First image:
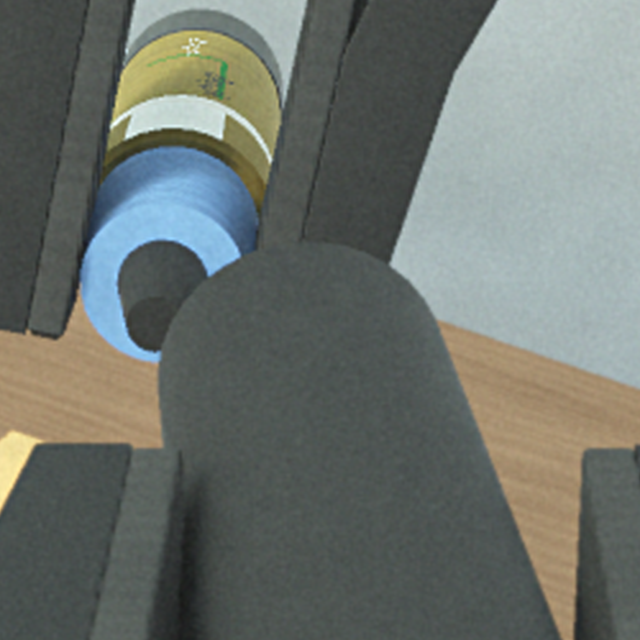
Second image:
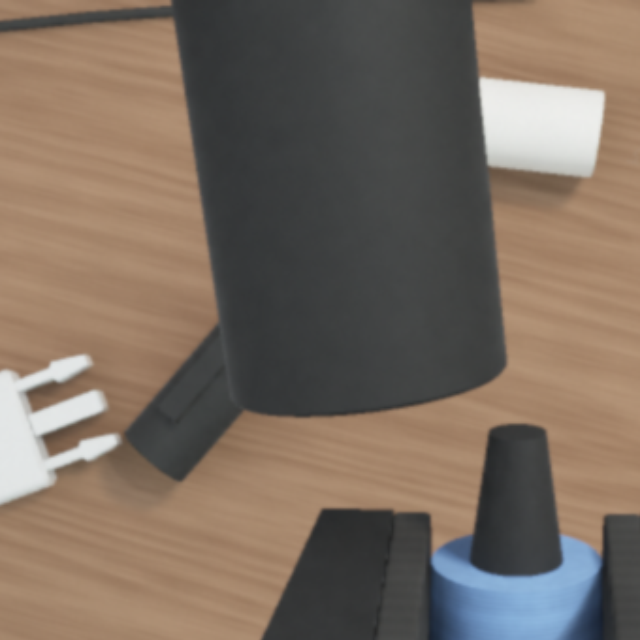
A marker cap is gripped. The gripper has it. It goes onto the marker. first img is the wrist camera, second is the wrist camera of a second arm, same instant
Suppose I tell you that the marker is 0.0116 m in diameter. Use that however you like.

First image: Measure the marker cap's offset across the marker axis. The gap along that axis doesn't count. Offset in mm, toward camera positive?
-1.3 mm
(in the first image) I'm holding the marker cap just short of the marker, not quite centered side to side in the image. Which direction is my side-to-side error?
Rightward.
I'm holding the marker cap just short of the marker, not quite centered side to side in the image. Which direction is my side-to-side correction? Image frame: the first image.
Leftward.
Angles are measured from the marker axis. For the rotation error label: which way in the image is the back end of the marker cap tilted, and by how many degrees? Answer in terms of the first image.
Right, 6°
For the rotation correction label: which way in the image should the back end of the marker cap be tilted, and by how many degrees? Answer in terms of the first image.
Left, 6°
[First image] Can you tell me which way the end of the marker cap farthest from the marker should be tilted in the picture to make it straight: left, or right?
Left
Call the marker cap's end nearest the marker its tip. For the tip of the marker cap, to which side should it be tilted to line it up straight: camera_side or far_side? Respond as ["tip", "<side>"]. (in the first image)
["tip", "far_side"]
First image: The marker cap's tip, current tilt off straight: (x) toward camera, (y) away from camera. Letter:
x
